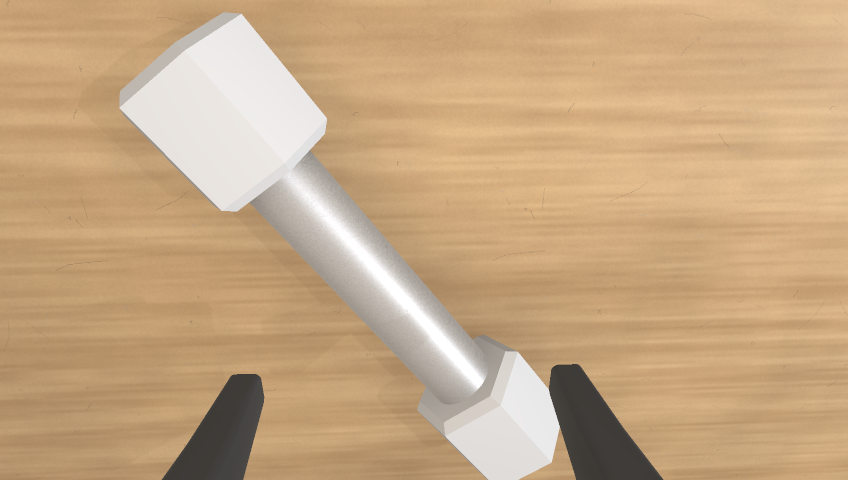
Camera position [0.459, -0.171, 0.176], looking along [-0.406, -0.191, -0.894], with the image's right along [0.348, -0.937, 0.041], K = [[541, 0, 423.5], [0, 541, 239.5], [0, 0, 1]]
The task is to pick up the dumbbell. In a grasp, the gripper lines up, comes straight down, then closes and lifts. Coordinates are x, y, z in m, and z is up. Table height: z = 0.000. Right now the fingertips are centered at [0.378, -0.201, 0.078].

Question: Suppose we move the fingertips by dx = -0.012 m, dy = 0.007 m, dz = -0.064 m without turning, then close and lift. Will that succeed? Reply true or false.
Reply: false
